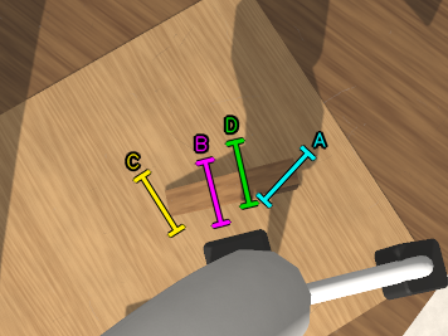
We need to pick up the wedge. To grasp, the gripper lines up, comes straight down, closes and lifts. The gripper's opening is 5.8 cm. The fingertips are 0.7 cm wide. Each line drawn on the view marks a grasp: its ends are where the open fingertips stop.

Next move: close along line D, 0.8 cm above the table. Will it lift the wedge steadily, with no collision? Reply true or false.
true
